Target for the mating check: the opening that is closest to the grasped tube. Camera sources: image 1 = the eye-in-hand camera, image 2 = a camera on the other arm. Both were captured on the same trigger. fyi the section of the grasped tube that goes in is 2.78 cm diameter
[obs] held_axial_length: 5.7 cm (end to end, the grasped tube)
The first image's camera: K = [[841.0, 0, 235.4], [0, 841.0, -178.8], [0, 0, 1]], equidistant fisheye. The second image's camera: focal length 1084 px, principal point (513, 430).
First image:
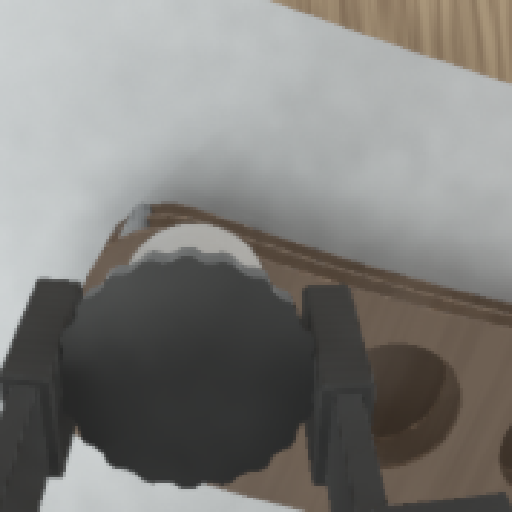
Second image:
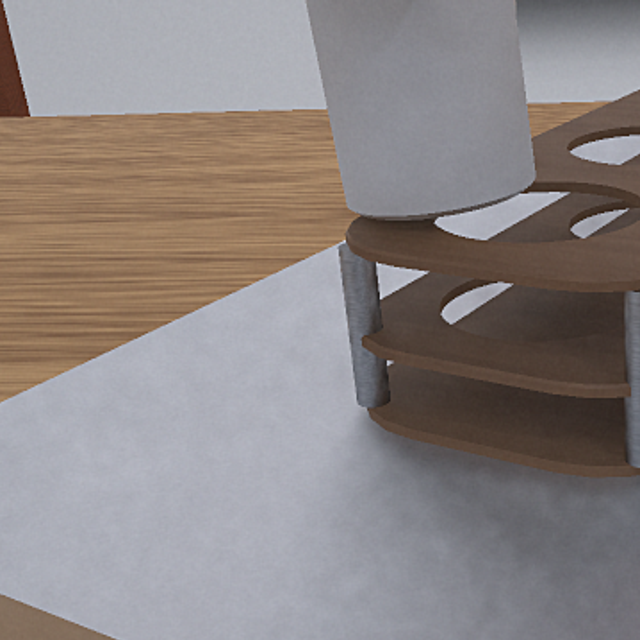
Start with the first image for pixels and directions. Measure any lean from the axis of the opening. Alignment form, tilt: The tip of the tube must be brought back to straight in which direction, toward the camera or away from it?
The tip must be brought back 5° toward the camera.

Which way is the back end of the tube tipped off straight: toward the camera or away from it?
The back end is tipped toward the camera.

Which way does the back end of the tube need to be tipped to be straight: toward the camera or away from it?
The back end needs to be tipped away from the camera.

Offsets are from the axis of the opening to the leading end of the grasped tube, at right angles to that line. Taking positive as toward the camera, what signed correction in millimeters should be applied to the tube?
-14.4 mm

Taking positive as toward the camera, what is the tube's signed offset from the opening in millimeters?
+14.4 mm
